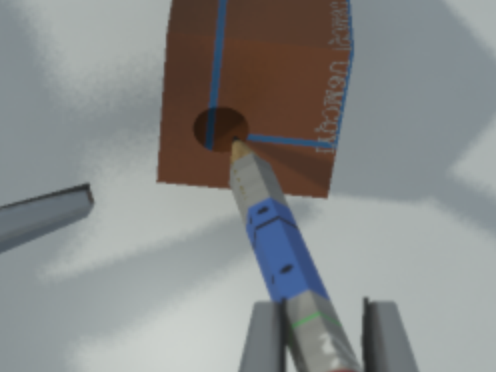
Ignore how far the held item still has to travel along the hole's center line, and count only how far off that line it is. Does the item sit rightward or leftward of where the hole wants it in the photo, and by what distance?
Rightward, 2.7 mm
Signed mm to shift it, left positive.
2.7 mm
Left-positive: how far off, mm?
-2.7 mm
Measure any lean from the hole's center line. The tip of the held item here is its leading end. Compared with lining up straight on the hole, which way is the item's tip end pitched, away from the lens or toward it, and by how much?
Away from the lens, 13°
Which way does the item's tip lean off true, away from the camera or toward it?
Away
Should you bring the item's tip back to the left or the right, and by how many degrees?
The right, 10°
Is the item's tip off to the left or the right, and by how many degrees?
The left, 10°
